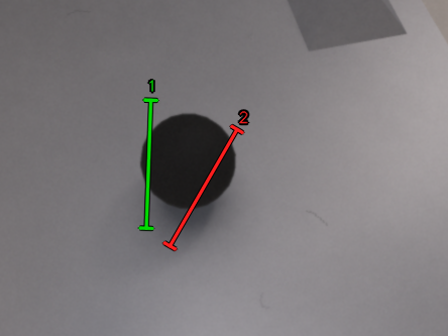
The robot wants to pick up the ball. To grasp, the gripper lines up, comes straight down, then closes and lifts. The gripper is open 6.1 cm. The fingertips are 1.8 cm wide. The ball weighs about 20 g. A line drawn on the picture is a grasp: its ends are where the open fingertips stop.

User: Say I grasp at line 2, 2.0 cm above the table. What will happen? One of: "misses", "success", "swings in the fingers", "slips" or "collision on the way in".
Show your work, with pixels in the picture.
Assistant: Open fingertips: (169, 246) and (237, 129)
Way in: clear.
The fingers overlap it by 1.9 cm from their tips.
Width at the pads: 3.8 cm
Once gripped, the pads press on it about 10° from head-on.
Weight: about 20 g
Center of mass: (188, 161), 1.1 cm horizontally from the middle of where it's gripped
The pads can hold that.
Answer: success
